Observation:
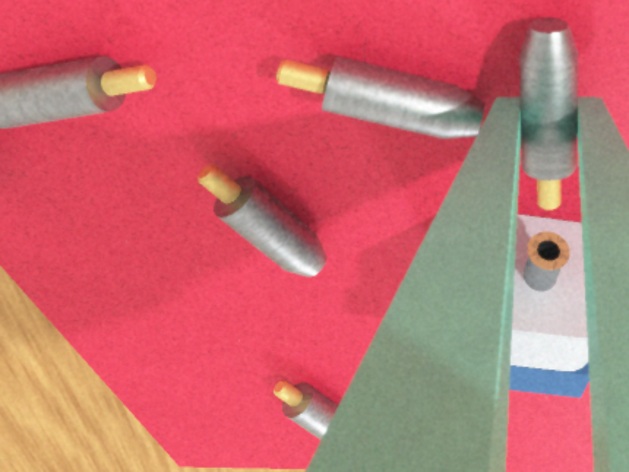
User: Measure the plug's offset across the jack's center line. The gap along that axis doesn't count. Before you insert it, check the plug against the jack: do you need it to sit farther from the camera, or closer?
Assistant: Farther
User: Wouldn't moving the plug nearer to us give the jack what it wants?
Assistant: No
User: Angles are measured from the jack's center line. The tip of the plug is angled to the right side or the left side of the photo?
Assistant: It is angled to the right side.
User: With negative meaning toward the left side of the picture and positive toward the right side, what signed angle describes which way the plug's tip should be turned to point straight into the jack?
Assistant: -14°
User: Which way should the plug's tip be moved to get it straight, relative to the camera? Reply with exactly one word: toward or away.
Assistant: away
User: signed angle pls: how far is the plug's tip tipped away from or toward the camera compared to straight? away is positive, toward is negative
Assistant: -15°
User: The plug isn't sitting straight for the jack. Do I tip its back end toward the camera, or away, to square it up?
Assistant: Toward
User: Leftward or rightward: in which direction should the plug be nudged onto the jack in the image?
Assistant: Rightward
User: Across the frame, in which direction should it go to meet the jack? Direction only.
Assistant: right
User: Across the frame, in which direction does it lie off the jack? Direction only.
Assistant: left
